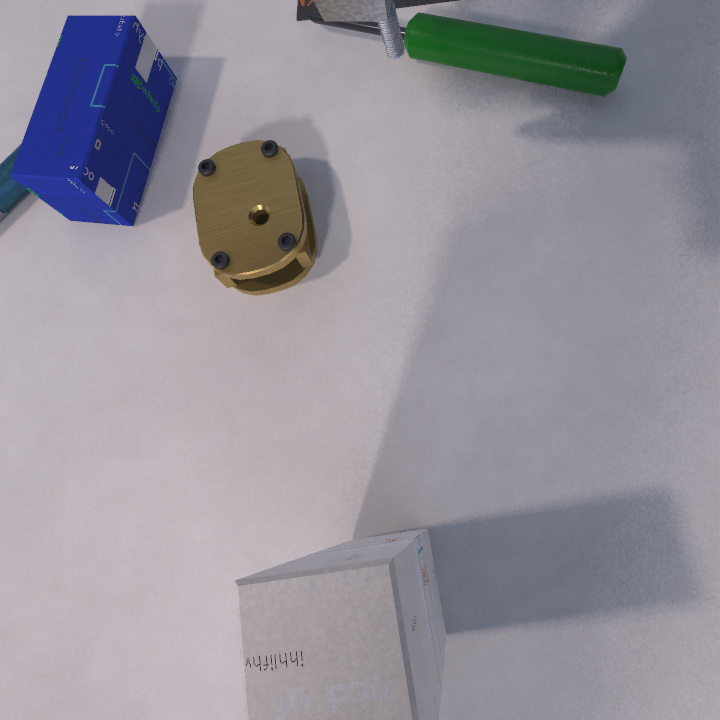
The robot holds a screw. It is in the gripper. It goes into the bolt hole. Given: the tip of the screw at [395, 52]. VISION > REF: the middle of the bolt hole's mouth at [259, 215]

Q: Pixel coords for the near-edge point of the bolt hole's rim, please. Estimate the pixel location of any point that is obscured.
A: [261, 222]
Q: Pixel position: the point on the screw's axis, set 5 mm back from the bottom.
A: [391, 34]
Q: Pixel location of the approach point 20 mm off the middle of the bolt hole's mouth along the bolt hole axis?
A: [229, 170]
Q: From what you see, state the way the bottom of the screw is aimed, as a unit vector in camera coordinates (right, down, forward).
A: [0.25, 0.17, 0.95]
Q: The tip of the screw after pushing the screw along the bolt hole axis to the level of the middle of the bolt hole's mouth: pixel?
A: [407, 138]
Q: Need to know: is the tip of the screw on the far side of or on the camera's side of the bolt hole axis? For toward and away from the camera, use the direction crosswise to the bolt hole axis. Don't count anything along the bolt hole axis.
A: far side
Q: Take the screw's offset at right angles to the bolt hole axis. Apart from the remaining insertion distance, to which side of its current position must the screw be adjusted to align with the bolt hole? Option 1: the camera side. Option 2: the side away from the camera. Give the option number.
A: 1
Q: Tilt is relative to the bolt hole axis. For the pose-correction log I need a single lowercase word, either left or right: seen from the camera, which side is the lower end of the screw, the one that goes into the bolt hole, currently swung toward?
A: right
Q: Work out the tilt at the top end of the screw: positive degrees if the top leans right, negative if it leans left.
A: -6°
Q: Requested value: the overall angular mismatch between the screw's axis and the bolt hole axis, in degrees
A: 6
